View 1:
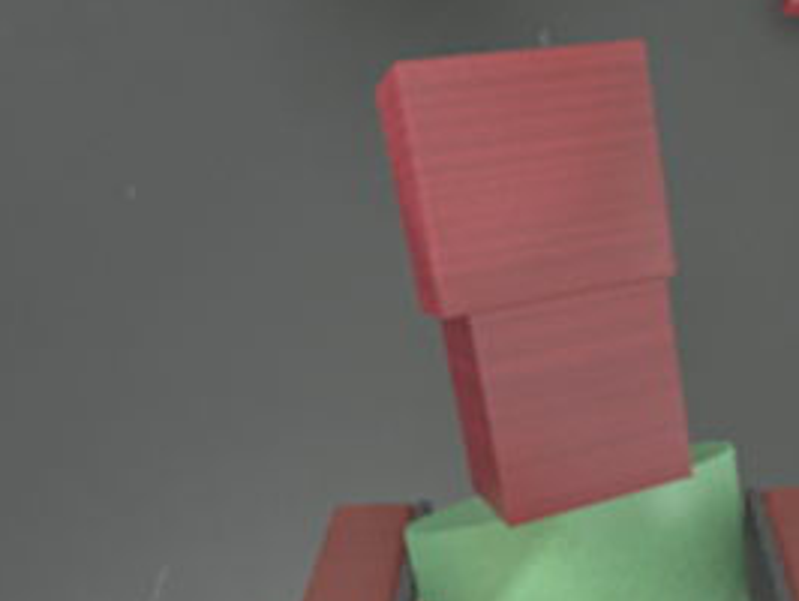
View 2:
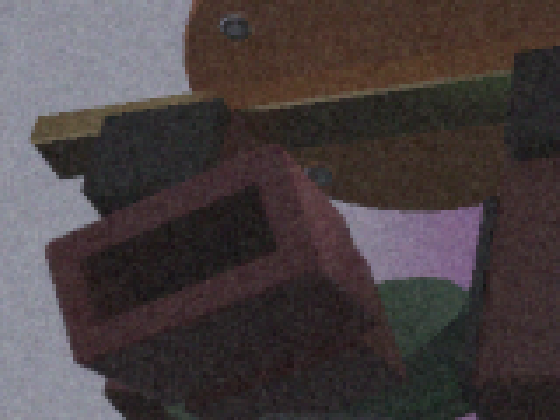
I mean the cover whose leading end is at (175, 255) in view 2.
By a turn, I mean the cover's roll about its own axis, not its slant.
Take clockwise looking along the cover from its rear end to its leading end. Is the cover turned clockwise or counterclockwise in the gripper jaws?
clockwise
